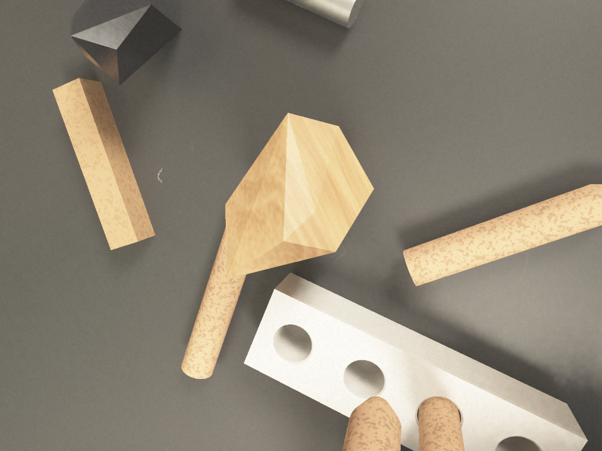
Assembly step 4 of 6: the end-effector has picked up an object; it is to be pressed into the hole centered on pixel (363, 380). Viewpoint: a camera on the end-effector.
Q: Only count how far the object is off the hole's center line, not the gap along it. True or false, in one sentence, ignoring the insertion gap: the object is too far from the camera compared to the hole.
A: False, it is not too far from the camera.

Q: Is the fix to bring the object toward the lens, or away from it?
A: Away from the lens, 12.4 mm.

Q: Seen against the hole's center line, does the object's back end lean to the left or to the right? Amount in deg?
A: Right, 1°
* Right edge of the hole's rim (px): (384, 385)
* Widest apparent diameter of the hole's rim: 42 px
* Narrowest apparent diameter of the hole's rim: 37 px
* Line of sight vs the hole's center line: 29°
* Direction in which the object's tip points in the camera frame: [0.23, -0.20, 0.95]
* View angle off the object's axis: 32°
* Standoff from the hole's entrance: 38.2 mm
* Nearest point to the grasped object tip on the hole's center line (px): (350, 437)
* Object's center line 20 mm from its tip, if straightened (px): (371, 447)
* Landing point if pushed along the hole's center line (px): (385, 355)
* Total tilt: 1°
